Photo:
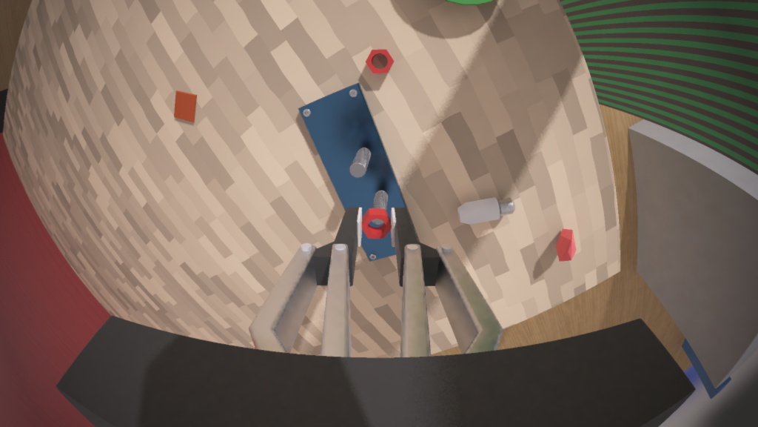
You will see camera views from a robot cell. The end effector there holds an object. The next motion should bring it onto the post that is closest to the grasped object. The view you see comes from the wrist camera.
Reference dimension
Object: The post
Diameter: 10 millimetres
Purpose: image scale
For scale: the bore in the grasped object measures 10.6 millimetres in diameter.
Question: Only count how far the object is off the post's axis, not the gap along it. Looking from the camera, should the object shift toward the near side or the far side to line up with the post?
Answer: Far side
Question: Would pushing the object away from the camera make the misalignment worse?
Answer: No
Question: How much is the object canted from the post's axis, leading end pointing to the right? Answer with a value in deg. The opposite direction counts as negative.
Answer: -7
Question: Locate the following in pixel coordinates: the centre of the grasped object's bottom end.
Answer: [376, 219]
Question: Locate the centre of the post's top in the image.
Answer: [378, 218]
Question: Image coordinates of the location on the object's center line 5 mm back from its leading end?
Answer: [376, 224]
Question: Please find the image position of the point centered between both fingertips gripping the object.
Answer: [376, 219]
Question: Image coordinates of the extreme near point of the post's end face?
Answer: [379, 212]
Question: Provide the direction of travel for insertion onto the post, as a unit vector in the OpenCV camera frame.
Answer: [0.07, -0.48, 0.88]
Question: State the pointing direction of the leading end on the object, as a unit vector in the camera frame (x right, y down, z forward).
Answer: [-0.05, -0.47, 0.88]
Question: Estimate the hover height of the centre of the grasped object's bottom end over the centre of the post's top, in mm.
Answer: 9.4
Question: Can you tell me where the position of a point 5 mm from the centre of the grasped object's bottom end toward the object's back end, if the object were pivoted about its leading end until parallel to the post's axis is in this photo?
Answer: [375, 224]
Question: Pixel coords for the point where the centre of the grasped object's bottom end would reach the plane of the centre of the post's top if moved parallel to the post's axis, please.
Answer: [377, 212]
